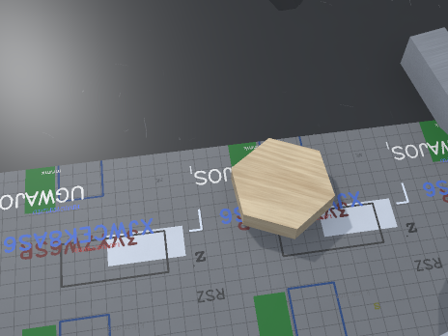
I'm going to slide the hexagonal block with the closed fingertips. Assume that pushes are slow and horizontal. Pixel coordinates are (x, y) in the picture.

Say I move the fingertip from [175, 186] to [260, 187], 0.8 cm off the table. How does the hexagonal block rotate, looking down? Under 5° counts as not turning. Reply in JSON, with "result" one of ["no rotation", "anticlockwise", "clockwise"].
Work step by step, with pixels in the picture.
In the picture, it goes mostly right.
The center of mass is at [281, 187].
The push's line passes through the center of mass.
Pushing right, through the center of mass, slides it with almost no turn.
Answer: {"result": "no rotation"}
